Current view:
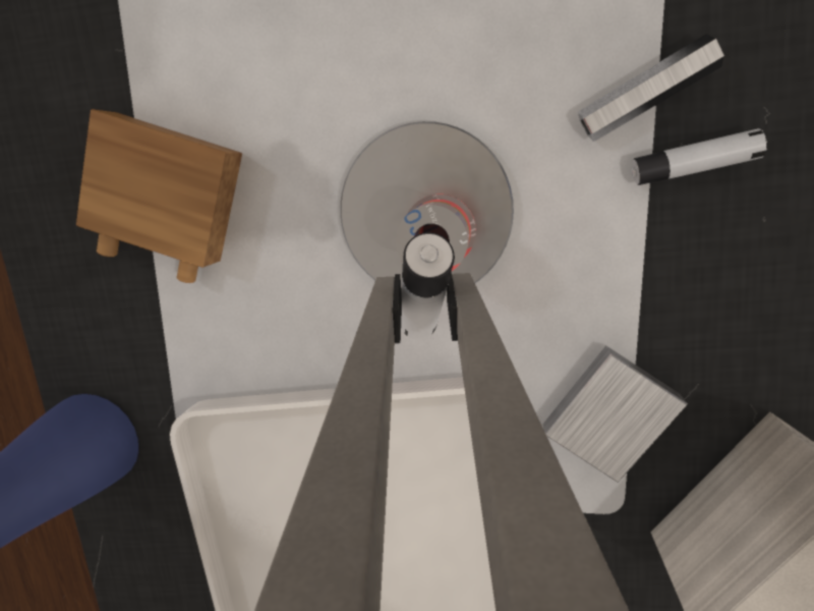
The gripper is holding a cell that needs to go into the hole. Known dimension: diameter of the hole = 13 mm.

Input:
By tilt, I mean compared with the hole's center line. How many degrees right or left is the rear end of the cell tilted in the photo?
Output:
9° right.
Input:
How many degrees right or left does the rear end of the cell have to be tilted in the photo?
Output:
9° left.
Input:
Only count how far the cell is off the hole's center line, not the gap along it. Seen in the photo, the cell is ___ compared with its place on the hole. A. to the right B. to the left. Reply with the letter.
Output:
A
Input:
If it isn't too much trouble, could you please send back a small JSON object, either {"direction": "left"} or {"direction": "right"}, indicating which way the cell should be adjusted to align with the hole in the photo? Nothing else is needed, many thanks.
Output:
{"direction": "left"}
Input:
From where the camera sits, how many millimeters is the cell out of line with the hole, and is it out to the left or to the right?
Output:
1.9 mm, to the right
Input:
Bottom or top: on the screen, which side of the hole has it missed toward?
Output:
bottom
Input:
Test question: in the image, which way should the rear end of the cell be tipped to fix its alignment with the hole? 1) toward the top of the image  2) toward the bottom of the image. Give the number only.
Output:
2
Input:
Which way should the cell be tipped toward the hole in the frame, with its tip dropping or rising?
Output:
rising
